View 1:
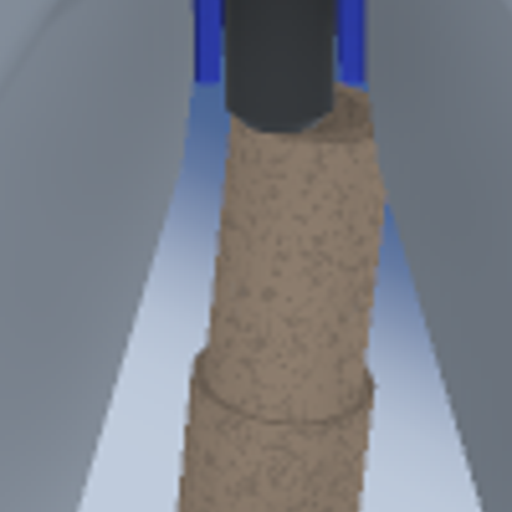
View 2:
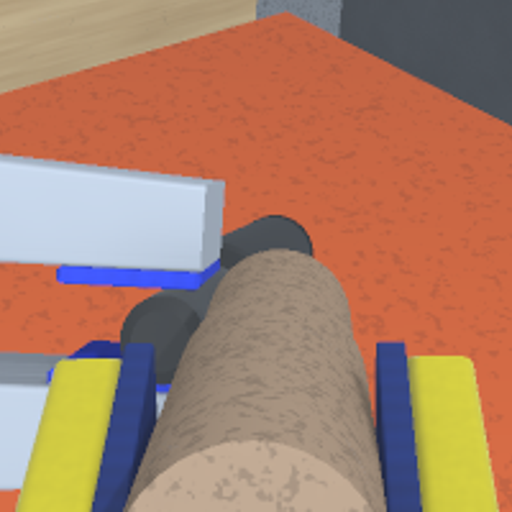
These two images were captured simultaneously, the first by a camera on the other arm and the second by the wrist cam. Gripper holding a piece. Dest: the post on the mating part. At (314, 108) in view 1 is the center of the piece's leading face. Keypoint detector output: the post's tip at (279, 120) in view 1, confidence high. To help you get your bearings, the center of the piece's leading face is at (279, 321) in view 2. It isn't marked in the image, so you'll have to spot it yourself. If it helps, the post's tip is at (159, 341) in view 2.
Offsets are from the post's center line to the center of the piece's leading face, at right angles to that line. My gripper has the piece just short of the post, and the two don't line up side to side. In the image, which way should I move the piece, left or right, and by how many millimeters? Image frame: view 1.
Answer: Left, 2.7 mm
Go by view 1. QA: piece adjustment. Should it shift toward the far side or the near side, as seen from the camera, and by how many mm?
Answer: Near side, 11.6 mm
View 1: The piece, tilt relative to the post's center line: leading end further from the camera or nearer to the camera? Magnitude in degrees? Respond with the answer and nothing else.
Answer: 3.9° nearer
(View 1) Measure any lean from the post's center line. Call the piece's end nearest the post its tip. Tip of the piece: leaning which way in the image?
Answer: Right
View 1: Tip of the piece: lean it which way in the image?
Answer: Left
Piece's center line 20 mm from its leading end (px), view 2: (273, 379)
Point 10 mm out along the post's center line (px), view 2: (140, 356)
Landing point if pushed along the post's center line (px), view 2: (282, 317)
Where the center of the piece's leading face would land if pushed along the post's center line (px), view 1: (314, 71)
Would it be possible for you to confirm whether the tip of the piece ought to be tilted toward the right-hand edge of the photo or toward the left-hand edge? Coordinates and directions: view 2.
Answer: It ought to be tilted toward the right-hand edge.
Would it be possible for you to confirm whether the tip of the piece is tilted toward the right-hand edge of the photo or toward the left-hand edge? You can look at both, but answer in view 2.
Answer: It is tilted toward the left-hand edge.
